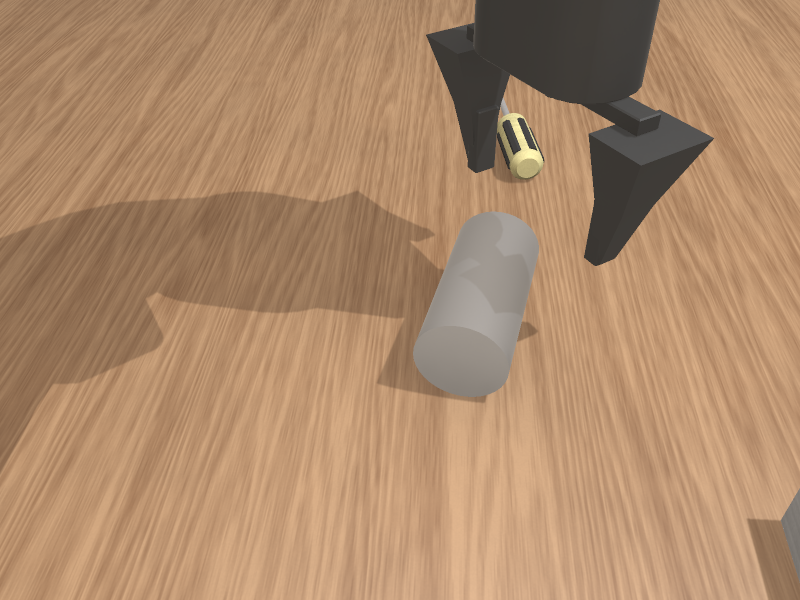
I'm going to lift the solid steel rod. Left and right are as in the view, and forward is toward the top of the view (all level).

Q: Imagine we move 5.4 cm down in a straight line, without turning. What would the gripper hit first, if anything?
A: The table
